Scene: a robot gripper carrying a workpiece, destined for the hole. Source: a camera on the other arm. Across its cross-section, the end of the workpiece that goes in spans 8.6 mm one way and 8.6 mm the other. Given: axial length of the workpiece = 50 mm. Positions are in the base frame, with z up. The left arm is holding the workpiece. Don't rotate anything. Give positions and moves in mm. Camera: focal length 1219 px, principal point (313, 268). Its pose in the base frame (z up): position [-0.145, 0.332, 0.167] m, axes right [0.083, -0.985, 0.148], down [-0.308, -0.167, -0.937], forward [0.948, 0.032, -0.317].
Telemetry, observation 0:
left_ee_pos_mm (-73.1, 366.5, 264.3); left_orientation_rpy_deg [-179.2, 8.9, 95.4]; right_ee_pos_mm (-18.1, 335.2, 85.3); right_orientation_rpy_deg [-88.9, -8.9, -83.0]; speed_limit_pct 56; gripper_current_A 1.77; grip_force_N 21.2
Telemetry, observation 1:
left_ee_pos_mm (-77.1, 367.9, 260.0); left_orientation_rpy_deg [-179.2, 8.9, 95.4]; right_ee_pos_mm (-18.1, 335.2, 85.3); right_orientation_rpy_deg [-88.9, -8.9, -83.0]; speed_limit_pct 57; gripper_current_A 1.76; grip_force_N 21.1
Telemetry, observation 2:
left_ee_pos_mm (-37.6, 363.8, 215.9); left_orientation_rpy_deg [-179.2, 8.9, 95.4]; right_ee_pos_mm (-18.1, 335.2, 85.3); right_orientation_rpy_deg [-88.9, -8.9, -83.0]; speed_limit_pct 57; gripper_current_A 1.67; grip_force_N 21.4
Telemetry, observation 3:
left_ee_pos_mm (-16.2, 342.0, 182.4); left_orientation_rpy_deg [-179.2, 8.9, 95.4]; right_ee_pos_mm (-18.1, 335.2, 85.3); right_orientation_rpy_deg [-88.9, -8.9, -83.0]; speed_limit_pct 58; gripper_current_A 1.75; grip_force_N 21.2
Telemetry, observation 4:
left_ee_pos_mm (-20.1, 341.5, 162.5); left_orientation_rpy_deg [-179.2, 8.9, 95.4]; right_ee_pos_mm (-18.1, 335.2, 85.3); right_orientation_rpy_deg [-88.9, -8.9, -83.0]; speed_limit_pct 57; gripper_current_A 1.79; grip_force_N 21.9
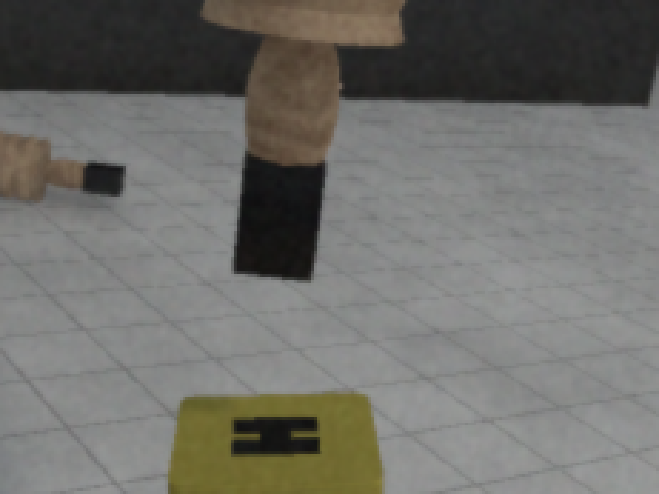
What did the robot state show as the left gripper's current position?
(-20.1, 341.5, 162.5)
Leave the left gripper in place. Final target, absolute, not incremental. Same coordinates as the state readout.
(-20.1, 341.5, 162.5)
